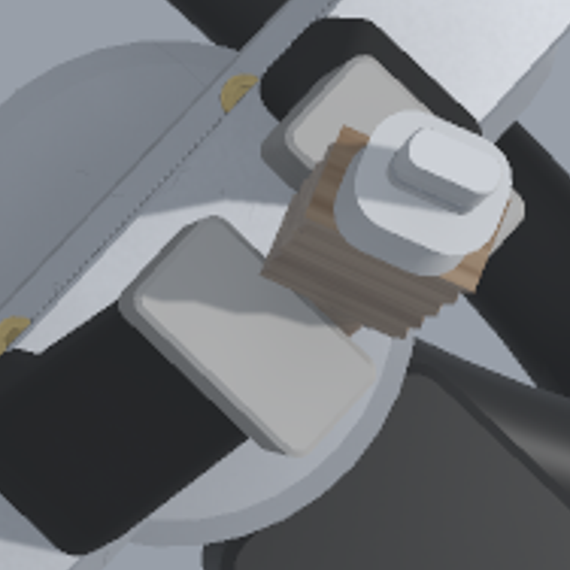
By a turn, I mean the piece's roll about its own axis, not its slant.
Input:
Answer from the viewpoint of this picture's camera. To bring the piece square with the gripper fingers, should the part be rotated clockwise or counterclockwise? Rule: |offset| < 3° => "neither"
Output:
Clockwise
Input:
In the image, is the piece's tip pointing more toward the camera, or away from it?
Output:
Toward
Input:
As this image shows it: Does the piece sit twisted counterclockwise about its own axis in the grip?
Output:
Yes
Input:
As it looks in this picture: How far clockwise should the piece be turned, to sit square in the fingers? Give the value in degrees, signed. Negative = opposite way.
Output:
19
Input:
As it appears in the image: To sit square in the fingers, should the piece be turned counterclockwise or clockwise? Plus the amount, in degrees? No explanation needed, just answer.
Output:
Clockwise, 19°
